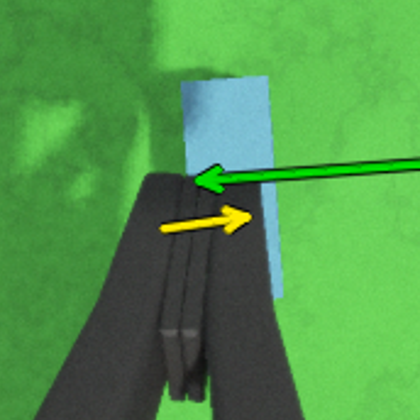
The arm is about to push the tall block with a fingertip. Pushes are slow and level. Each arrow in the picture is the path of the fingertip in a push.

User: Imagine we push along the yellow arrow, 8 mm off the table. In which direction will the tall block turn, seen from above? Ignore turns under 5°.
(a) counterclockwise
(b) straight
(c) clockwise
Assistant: a
